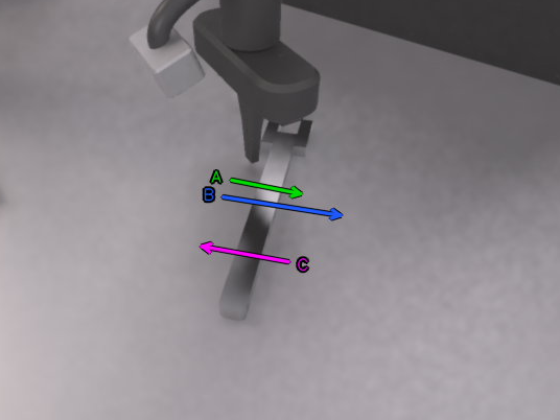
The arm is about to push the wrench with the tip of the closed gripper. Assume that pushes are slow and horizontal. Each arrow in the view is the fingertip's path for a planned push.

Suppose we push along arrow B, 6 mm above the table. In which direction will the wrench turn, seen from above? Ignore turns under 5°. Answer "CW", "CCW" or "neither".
CCW
